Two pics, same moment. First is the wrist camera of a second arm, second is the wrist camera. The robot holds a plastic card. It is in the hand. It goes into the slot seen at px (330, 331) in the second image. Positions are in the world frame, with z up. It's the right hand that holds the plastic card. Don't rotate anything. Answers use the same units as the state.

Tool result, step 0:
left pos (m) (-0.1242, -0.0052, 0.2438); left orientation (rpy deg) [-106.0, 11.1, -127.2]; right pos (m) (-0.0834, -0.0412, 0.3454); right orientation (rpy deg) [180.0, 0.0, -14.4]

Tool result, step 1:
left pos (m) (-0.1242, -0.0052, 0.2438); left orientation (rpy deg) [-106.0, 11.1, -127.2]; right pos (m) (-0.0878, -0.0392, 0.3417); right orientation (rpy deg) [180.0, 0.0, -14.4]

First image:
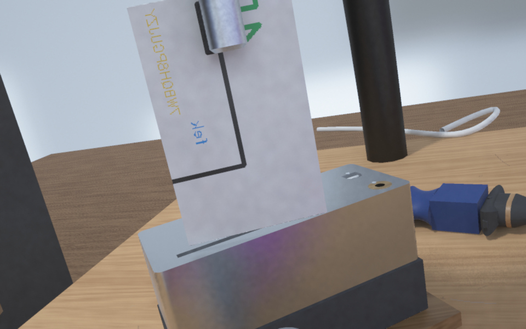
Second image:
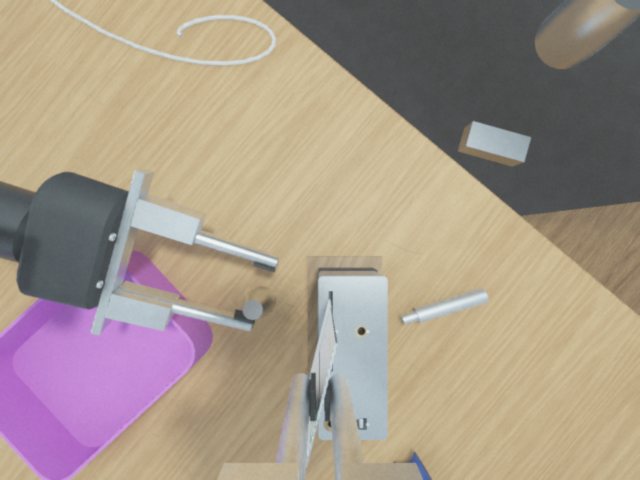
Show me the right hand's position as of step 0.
(-0.0834, -0.0412, 0.3454)
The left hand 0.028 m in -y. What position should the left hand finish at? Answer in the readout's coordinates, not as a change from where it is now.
(-0.1242, -0.0332, 0.2438)
